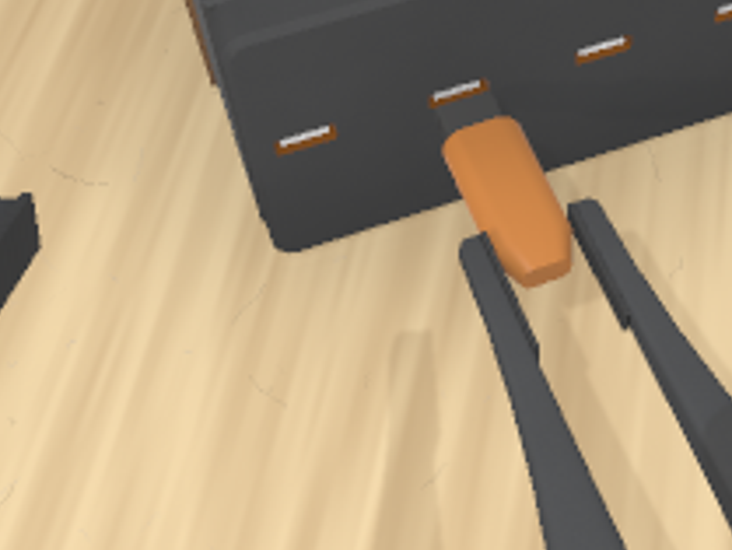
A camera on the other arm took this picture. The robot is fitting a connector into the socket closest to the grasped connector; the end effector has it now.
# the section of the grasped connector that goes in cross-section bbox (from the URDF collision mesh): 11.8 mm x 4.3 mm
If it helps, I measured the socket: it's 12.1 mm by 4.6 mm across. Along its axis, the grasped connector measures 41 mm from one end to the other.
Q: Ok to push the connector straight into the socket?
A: Yes. It's lined up and straight, so slide it straight in.
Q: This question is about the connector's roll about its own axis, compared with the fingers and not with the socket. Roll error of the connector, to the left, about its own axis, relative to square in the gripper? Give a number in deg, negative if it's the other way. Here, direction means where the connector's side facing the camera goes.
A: 0
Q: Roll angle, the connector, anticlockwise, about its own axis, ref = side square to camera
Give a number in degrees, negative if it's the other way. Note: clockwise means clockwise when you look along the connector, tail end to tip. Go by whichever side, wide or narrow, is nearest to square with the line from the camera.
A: -14
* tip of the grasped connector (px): (463, 104)
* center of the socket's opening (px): (458, 93)
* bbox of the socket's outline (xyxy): [428, 79, 488, 108]
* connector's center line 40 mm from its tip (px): (543, 268)
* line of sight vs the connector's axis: 53°
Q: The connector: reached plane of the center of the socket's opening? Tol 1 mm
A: no
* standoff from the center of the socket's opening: 0.0028 m
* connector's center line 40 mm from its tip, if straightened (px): (542, 271)
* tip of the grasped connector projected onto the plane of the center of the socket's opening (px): (459, 94)
